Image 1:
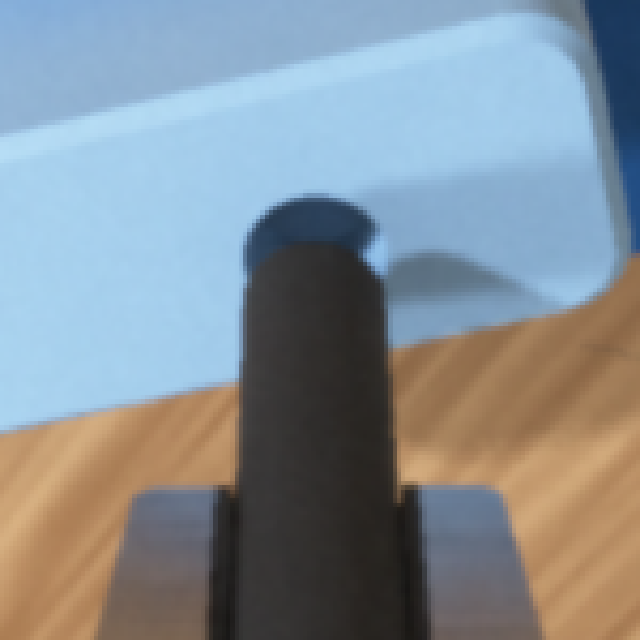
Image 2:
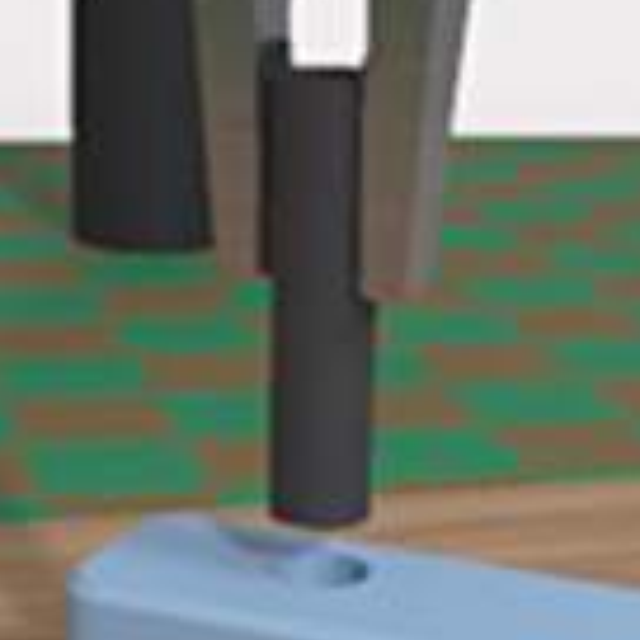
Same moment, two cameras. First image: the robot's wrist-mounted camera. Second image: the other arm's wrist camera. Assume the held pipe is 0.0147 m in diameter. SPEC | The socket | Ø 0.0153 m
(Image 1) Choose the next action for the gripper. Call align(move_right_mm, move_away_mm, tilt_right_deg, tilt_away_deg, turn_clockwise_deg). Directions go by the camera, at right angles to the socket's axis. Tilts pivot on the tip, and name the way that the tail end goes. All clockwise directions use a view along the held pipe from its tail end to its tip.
align(0.1, 0.1, 0, 0, 0)
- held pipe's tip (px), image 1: (314, 303)
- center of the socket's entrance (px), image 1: (315, 258)
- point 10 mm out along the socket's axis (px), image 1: (315, 312)
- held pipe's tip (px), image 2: (319, 513)
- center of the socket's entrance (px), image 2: (317, 569)
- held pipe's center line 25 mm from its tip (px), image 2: (323, 341)
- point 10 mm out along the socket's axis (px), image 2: (319, 503)
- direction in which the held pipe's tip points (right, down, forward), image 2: [-0.03, 0.91, 0.41]
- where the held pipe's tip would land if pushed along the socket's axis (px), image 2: (317, 569)
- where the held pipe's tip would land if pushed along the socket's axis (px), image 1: (314, 257)
